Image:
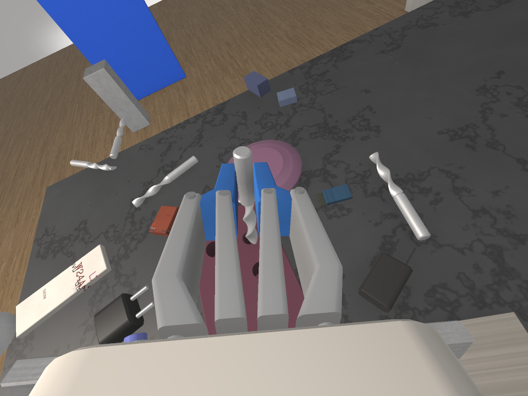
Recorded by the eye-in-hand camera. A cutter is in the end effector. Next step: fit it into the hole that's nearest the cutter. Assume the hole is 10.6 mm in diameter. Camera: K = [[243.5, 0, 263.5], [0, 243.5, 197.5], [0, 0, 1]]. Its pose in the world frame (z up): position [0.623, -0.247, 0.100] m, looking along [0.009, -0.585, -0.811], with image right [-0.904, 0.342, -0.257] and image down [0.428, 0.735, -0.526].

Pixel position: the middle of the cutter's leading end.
[251, 240]

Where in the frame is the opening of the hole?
[249, 237]

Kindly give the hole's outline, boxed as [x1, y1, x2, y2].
[243, 232, 255, 243]

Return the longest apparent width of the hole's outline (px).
12 px

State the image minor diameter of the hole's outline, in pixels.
11 px

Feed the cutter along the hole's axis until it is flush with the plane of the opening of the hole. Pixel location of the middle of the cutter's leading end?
[251, 240]

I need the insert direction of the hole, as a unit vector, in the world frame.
[0.26, 0.00, -0.97]

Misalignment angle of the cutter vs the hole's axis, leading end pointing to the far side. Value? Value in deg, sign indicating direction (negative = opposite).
0

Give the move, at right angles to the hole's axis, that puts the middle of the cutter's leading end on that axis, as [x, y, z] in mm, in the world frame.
[1.0, -3.0, 0.3]

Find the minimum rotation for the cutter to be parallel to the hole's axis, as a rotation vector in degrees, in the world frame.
[0, 0, 0]

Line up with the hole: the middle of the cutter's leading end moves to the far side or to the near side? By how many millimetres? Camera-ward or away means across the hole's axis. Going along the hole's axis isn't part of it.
far side, 2.7 mm
